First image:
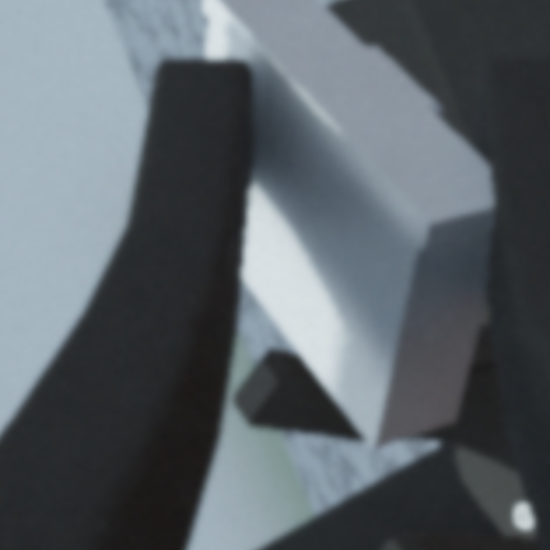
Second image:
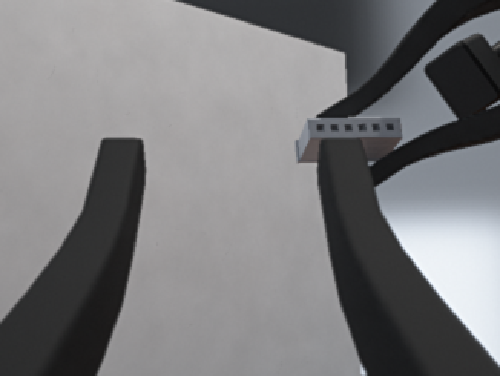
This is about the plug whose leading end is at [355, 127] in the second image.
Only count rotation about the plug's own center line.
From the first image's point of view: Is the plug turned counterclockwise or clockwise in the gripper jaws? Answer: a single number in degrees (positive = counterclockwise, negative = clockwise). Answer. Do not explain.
31.7

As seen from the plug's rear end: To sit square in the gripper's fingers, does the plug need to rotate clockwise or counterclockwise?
Clockwise

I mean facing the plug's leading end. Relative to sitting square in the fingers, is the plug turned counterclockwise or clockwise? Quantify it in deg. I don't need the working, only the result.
31.7° clockwise

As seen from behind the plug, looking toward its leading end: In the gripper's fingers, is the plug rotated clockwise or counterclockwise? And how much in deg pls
31.7° counterclockwise
